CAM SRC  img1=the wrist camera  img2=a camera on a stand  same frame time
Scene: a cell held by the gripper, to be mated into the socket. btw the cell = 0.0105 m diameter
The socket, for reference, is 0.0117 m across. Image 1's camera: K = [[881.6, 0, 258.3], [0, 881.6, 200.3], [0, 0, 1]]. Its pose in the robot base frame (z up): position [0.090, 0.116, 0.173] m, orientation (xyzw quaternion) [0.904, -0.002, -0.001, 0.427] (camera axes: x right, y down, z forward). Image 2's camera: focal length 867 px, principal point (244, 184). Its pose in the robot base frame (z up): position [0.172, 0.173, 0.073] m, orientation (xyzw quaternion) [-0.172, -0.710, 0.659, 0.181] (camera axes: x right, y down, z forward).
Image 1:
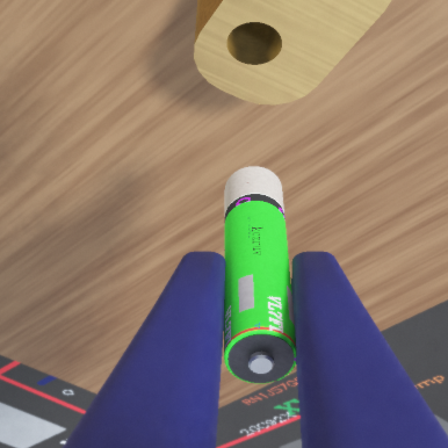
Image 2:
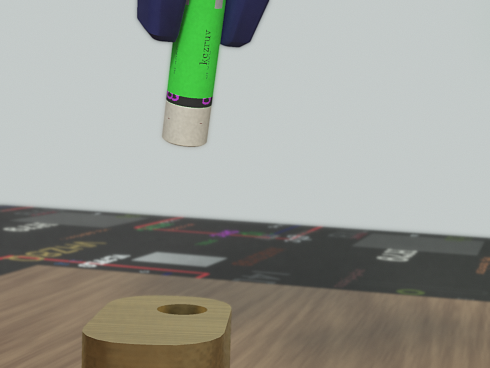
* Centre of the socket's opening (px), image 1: (254, 43)
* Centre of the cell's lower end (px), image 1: (253, 189)
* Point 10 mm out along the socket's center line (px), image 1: (254, 76)
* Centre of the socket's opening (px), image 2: (182, 309)
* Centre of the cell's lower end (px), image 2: (184, 140)
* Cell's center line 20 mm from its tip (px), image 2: (194, 54)
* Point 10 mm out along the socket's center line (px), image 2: (183, 266)
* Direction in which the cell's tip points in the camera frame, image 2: [-0.14, 0.93, 0.33]
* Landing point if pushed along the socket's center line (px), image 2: (179, 308)
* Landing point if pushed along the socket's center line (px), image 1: (254, 49)
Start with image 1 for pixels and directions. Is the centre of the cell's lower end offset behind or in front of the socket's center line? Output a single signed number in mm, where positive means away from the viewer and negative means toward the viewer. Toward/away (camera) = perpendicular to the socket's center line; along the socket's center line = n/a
1.5
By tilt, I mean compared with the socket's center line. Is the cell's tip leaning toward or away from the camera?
It's leaning away from the camera.
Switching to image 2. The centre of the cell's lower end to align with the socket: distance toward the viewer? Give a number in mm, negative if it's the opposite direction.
1.3
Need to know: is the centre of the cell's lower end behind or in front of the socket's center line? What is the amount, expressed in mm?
Behind, 1.3 mm
